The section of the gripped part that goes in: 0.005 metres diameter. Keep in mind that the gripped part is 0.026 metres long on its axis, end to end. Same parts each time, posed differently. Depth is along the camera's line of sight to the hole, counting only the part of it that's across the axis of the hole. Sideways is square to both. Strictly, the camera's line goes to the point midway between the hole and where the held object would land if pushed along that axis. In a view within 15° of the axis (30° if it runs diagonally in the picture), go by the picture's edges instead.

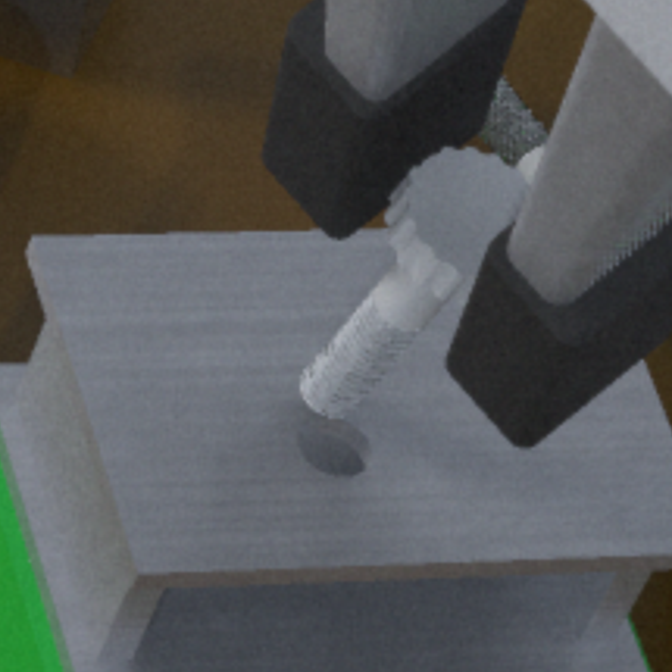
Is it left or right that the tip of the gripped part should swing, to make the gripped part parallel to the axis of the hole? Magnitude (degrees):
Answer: 9.8° right
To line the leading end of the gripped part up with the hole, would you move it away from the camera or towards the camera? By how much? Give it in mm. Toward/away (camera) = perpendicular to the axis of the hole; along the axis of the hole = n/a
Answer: 3.3 mm towards
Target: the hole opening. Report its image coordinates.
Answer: (334, 446)
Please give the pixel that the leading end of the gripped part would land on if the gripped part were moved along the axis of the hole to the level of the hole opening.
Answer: (320, 406)
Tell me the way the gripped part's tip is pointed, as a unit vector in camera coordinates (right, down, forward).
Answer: [-0.27, 0.46, 0.85]

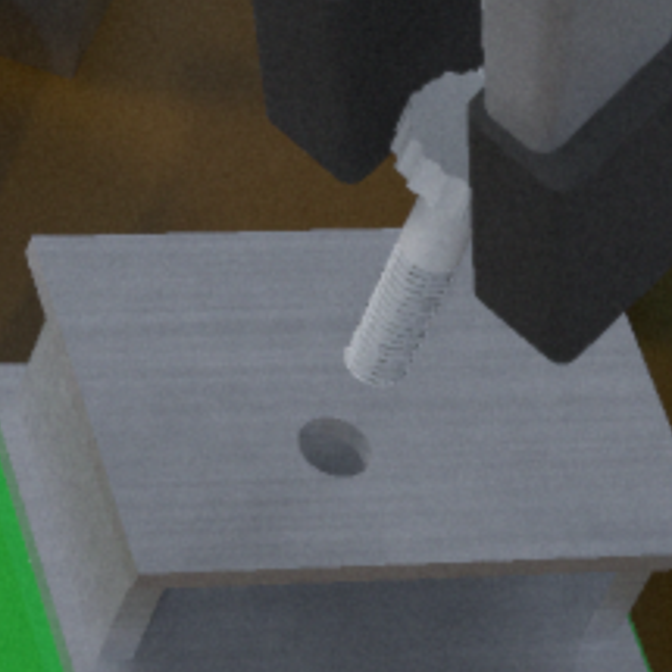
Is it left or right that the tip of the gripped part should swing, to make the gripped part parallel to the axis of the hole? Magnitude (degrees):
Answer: 0.0°
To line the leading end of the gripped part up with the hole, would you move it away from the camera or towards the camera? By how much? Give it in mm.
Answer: 0.4 mm away
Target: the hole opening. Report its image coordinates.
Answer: (334, 446)
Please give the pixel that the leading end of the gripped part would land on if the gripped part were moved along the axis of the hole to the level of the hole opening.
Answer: (333, 450)
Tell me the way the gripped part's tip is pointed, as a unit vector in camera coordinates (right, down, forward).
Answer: [-0.15, 0.60, 0.78]

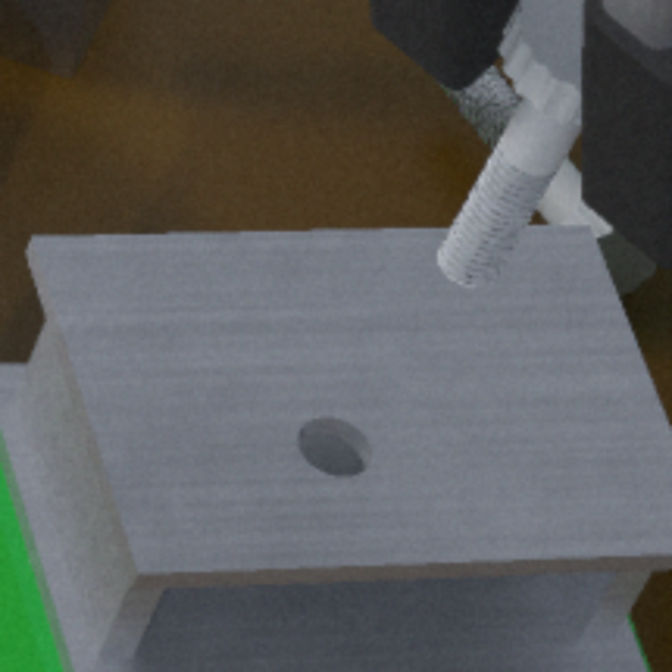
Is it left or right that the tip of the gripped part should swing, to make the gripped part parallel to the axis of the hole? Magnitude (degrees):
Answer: 2.4° right
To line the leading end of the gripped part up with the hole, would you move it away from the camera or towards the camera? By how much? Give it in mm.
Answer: 7.1 mm towards
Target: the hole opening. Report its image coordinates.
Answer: (334, 446)
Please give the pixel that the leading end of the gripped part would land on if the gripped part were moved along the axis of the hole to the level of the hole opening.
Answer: (398, 404)
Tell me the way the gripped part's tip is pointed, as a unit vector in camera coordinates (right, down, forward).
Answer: [-0.18, 0.57, 0.80]

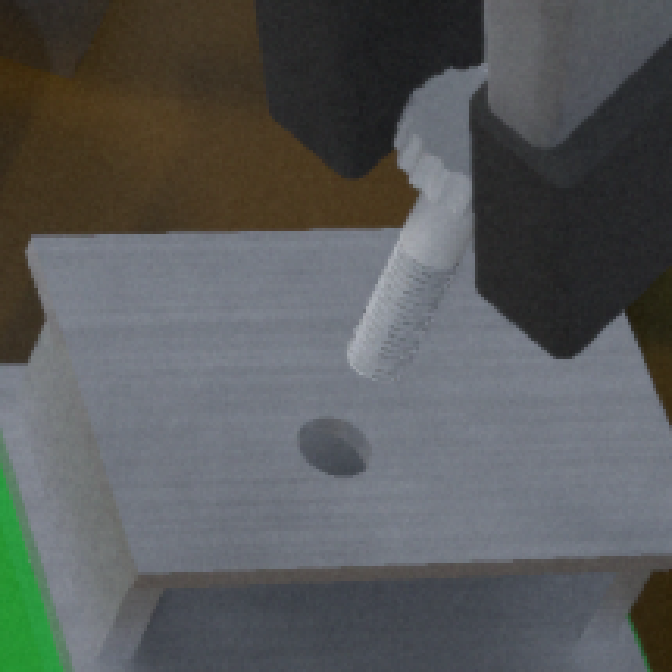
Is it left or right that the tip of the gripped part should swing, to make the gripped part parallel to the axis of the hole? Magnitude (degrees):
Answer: 0.0°
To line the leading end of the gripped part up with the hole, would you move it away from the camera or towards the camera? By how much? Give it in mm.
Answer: 0.0 mm
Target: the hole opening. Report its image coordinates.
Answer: (334, 446)
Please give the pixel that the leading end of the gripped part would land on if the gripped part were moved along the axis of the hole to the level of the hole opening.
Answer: (334, 446)
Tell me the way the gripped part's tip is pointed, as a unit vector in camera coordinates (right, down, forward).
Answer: [-0.15, 0.60, 0.78]

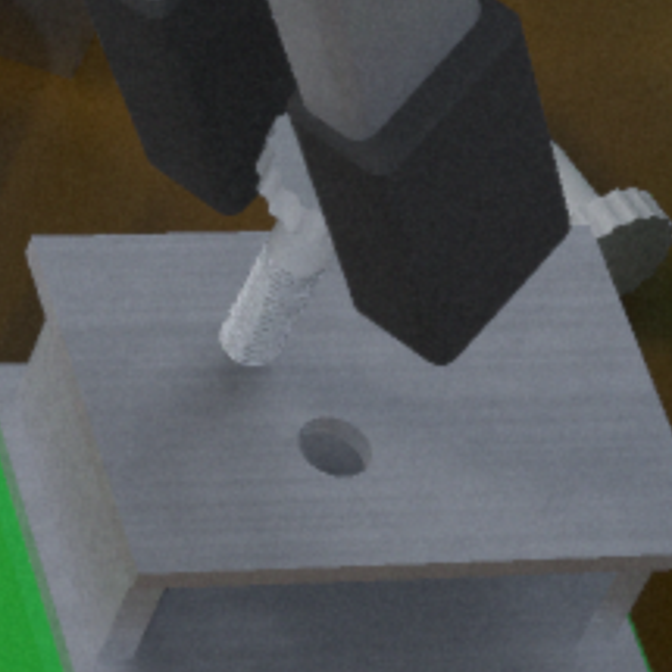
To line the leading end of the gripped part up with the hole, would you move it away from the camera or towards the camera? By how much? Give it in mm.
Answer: 5.0 mm towards
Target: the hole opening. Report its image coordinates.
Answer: (334, 446)
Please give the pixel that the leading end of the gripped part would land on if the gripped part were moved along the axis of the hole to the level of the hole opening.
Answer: (242, 355)
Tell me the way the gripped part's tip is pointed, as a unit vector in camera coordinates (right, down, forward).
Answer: [-0.13, 0.47, 0.87]

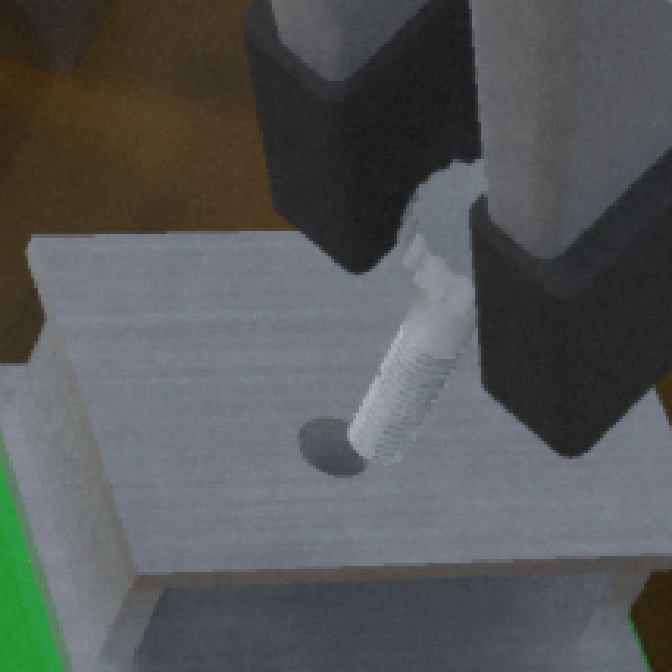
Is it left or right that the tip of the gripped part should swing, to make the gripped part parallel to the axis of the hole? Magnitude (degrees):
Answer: 1.4° right
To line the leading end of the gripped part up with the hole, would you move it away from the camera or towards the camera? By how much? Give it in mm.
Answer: 7.0 mm away
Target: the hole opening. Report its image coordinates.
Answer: (334, 446)
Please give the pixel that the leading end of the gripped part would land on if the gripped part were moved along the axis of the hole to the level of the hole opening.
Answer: (338, 520)
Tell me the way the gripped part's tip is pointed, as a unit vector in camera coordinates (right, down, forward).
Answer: [-0.15, 0.55, 0.82]

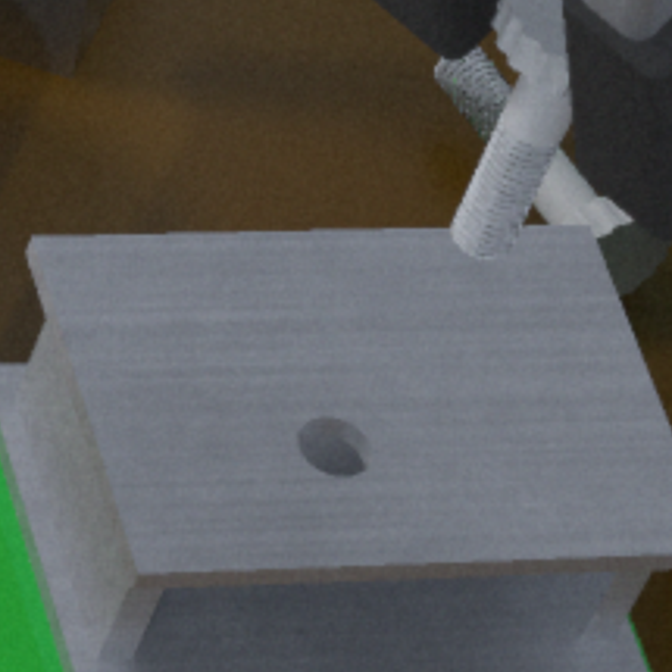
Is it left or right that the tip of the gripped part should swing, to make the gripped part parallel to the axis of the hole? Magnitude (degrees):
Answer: 0.7° left
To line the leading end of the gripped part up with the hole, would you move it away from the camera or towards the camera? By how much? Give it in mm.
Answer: 10.3 mm towards
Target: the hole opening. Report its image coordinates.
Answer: (334, 446)
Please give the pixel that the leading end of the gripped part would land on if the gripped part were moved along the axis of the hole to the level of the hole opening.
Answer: (411, 378)
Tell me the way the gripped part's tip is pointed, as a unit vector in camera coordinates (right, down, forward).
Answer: [-0.12, 0.57, 0.81]
